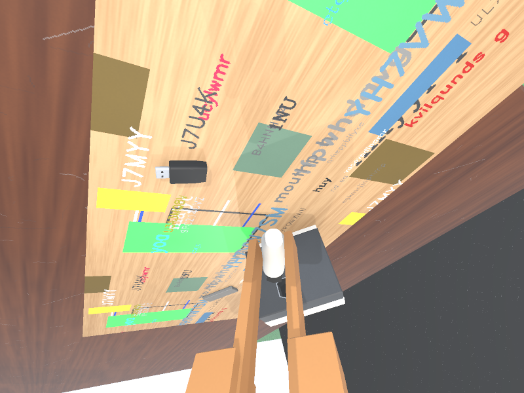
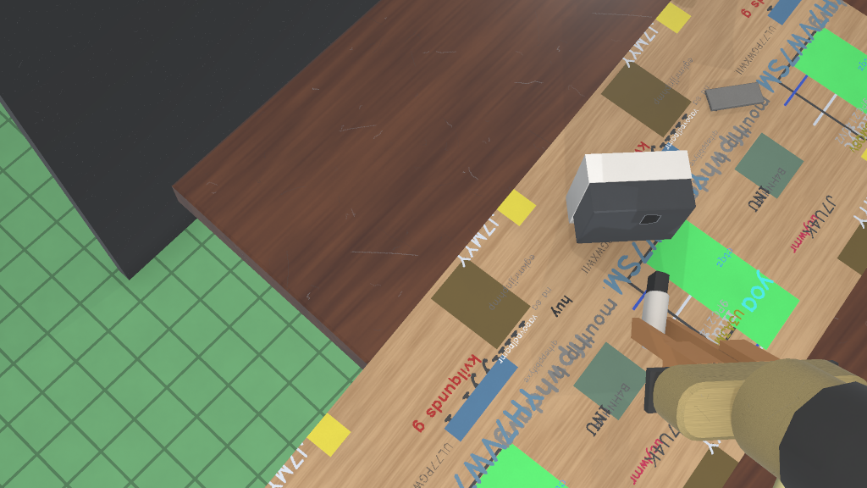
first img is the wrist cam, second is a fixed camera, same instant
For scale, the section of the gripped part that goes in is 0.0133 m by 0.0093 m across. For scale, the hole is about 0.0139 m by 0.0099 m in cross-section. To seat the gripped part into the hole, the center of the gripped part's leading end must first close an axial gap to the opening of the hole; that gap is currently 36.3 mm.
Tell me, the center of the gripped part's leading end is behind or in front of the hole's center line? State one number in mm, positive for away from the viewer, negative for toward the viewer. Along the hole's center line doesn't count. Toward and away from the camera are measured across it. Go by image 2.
0.7
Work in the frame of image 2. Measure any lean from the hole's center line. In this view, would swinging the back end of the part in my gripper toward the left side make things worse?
Yes
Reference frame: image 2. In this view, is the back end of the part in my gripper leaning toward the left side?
Yes
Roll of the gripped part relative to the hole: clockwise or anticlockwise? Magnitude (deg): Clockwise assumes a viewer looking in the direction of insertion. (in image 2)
7.1° clockwise
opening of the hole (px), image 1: [284, 287]
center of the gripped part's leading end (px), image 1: [273, 272]
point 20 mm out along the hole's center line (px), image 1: [279, 280]
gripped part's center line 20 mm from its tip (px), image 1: [273, 259]
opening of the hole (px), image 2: [650, 219]
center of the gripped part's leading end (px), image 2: [659, 275]
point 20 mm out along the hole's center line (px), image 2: [655, 249]
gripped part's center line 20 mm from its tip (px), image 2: [655, 306]
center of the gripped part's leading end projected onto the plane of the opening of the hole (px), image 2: [650, 219]
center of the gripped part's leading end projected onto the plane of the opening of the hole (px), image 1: [284, 287]
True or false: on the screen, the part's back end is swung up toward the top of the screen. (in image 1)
True
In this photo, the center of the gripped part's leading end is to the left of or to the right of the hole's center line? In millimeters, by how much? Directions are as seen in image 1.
0.4 mm left
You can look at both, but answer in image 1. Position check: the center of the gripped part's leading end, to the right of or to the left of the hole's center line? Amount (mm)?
0.4 mm left
